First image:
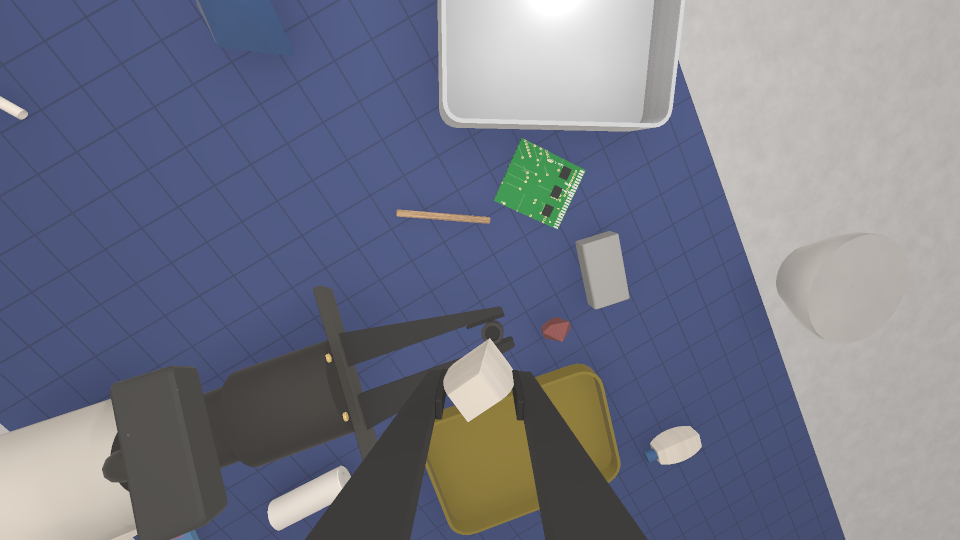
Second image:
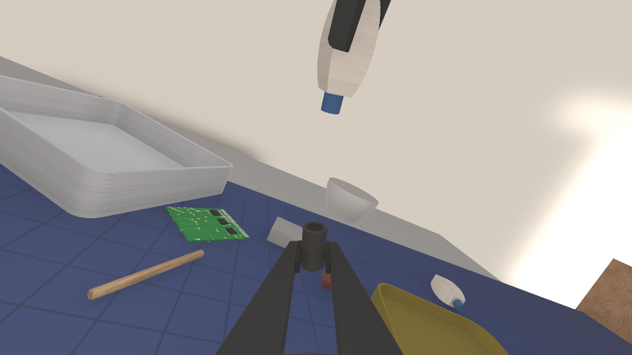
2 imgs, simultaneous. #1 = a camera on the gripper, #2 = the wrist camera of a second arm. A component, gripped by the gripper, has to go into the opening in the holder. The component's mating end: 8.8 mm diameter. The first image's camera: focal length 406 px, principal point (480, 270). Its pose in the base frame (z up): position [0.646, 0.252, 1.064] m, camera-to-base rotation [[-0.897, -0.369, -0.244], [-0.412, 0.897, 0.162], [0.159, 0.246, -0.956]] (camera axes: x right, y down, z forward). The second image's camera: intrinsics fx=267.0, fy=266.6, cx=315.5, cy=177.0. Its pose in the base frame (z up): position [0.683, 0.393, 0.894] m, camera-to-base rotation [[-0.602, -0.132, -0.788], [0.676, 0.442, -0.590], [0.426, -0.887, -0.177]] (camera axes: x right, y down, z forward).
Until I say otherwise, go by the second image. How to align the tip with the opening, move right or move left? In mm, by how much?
Left, 3.3 mm
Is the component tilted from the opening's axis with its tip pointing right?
No
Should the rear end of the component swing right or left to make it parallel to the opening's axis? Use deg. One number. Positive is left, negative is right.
9
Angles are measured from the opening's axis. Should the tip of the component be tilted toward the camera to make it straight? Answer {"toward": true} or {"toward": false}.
{"toward": true}
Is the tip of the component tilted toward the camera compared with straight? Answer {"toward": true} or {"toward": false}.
{"toward": false}
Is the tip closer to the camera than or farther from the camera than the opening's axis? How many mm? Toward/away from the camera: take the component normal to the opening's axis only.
Closer, 1.4 mm
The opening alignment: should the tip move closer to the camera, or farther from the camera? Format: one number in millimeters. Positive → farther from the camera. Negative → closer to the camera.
1.4
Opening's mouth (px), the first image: (492, 333)
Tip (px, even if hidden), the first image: (487, 352)
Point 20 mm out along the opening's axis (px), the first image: (491, 336)
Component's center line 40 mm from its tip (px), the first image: (476, 388)
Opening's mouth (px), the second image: (315, 226)
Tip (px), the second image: (329, 111)
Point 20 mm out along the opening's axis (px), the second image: (317, 191)
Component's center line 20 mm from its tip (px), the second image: (340, 65)
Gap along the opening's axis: 60.0 mm
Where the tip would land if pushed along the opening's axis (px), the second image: (321, 228)
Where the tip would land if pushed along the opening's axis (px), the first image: (491, 339)
